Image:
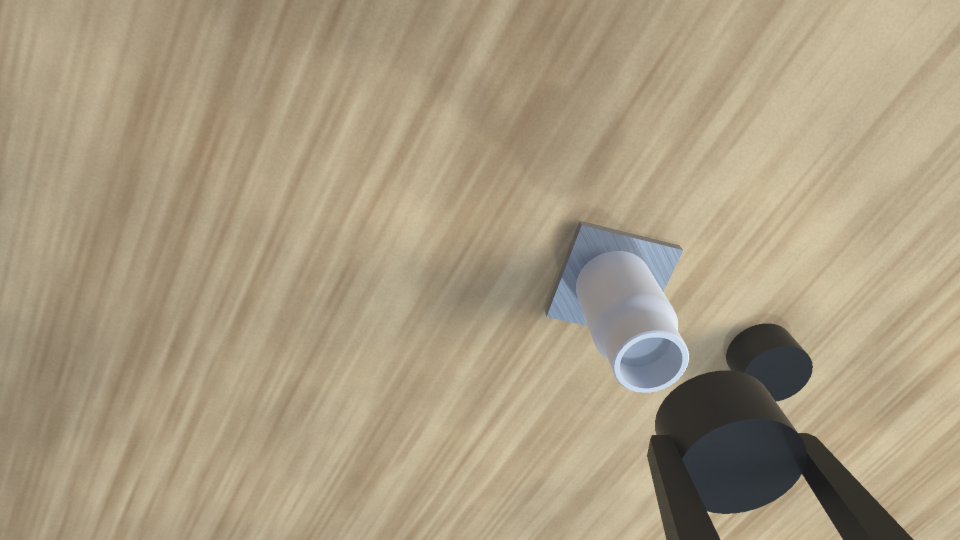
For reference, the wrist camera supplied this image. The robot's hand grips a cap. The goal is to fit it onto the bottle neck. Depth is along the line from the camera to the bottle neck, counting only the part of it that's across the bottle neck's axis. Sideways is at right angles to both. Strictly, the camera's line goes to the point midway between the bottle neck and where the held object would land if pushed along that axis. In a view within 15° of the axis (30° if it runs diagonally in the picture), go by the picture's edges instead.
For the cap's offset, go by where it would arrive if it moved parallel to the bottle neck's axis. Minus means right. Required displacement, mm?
7.0 mm
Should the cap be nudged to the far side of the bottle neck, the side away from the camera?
Yes
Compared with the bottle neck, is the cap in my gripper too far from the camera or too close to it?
It's too close to the camera.
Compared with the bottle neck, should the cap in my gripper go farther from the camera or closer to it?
It should go farther from the camera.
